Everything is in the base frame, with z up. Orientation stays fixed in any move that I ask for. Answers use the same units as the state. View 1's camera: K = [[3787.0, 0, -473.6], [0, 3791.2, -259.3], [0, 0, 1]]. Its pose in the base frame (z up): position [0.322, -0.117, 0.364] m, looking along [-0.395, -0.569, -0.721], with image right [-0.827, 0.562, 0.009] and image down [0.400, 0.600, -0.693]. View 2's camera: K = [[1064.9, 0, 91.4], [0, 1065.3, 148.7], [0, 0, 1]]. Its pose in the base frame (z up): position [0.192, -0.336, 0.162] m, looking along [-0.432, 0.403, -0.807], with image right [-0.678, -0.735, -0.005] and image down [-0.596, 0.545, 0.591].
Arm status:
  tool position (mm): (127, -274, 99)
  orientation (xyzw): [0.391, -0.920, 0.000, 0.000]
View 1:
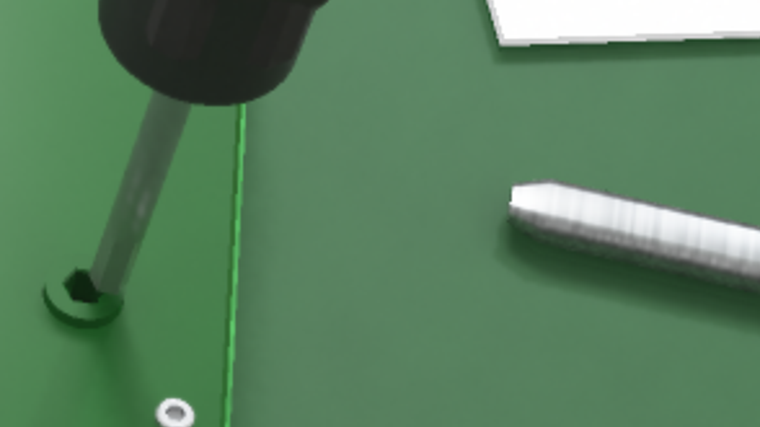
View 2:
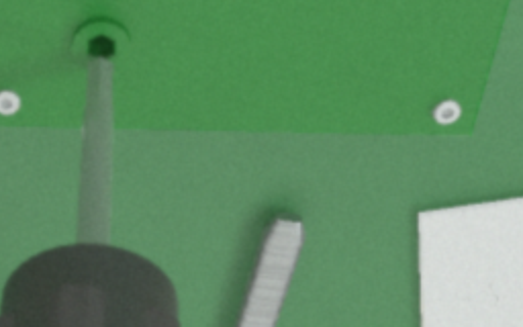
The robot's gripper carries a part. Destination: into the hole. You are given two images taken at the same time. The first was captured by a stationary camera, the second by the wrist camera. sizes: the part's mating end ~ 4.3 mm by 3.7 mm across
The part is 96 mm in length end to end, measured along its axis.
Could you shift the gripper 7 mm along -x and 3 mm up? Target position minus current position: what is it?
(-7, 0, 3)
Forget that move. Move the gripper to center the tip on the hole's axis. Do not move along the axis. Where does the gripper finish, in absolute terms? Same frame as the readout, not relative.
(129, -276, 99)
